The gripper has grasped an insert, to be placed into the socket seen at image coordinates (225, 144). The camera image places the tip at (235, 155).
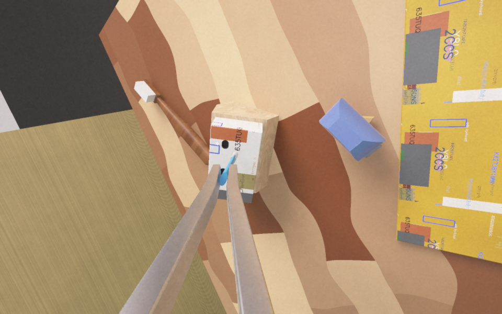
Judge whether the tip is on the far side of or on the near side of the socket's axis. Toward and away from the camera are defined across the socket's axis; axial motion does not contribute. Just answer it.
Far side
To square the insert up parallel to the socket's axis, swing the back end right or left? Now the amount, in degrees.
6° right
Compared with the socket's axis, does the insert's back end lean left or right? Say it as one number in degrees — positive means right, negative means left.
-6
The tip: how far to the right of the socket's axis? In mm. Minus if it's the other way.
8.3
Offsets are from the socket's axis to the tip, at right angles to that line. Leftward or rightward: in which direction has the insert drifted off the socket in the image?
Rightward
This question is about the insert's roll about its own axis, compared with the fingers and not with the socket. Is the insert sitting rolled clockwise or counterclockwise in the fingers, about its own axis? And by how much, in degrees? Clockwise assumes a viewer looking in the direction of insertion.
Can't tell exactly from this view: somewhere between 36° clockwise and 2° clockwise. I'd look again from closer, or from another side.
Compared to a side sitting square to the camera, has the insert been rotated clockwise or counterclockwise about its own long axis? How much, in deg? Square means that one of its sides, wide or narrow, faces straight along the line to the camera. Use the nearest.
Can't tell exactly from this view: probably between 2° clockwise and 32° counterclockwise. A closer look or another angle would help.
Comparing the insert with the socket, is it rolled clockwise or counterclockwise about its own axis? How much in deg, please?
Can't tell exactly from this view: somewhere between 21° clockwise and 12° counterclockwise. A closer look or another angle would help.
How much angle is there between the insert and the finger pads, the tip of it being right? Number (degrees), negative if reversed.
9
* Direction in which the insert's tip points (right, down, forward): [0.15, -0.43, 0.89]
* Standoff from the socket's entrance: 4.1 mm
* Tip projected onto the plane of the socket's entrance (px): (235, 152)
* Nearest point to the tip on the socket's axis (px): (224, 147)
